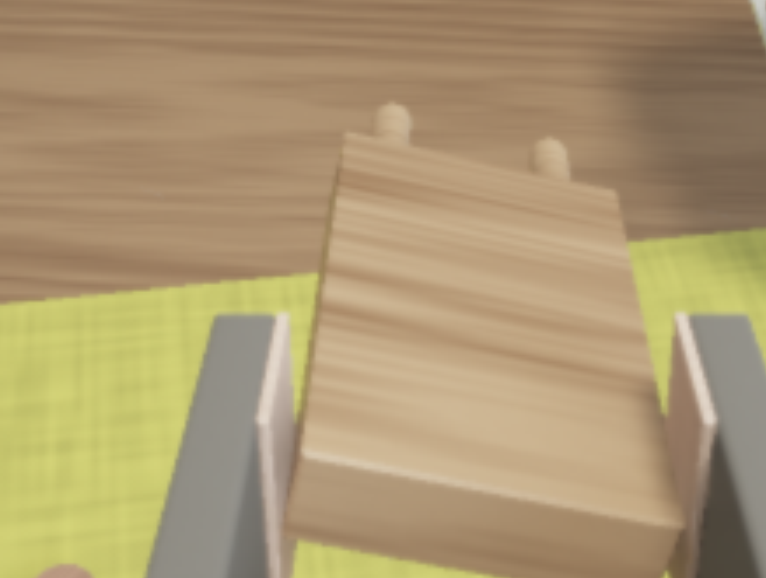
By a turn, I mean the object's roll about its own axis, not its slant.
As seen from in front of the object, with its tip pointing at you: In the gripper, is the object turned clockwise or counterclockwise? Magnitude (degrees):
14° counterclockwise
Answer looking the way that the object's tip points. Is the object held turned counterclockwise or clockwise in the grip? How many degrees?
14° clockwise
